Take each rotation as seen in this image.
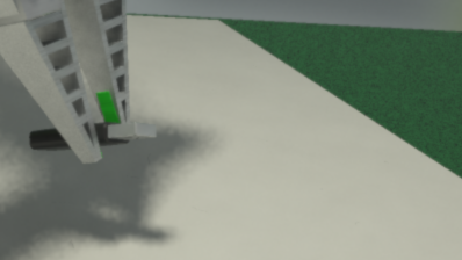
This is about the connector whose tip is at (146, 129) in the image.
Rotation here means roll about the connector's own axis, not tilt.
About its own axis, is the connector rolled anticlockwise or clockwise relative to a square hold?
clockwise
